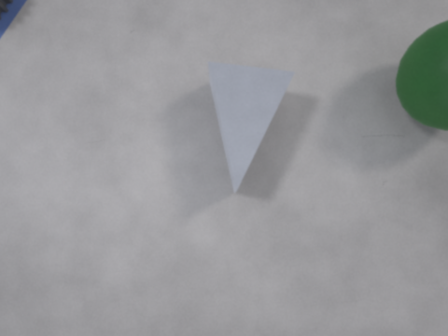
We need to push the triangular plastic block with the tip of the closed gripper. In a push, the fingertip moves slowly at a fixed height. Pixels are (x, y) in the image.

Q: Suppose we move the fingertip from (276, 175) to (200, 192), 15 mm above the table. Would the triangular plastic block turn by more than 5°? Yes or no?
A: Yes
